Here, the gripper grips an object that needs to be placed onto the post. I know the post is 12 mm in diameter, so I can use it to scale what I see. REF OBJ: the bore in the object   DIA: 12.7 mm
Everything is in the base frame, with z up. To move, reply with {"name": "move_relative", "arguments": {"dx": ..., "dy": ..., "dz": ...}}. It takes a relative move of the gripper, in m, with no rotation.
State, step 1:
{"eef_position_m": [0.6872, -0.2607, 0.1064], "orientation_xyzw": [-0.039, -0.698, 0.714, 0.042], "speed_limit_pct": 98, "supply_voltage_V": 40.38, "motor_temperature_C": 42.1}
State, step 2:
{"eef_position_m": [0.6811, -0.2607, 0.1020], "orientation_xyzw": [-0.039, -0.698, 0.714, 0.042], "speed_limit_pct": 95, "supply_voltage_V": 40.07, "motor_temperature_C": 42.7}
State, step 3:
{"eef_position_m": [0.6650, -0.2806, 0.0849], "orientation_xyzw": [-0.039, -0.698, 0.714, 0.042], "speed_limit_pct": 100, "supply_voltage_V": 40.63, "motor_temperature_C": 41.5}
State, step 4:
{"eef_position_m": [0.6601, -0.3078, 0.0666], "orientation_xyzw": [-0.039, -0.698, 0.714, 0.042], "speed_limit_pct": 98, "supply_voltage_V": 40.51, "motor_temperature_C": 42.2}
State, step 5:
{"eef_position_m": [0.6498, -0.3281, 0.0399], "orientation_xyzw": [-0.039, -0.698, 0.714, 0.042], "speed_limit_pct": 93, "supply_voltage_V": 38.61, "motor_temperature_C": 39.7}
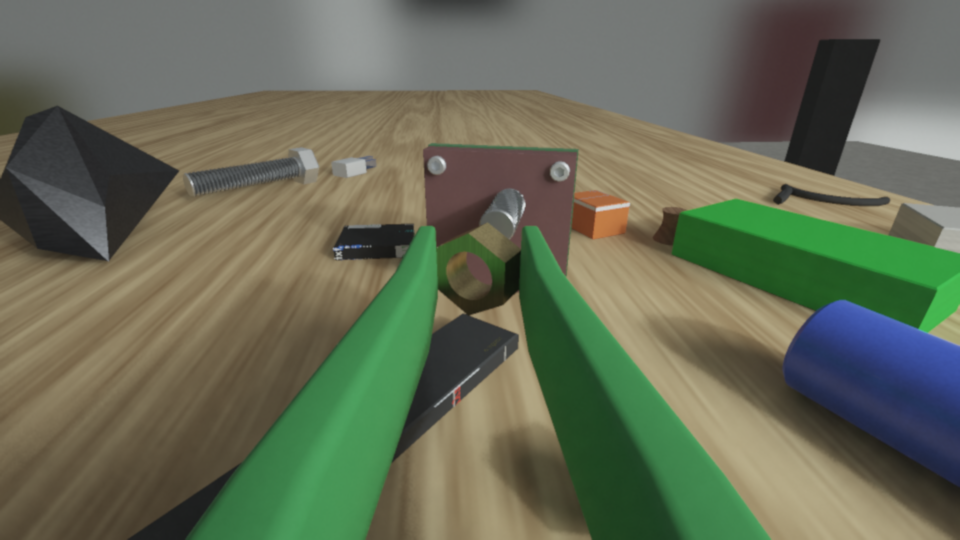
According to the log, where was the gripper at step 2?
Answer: [0.6811, -0.2607, 0.1020]
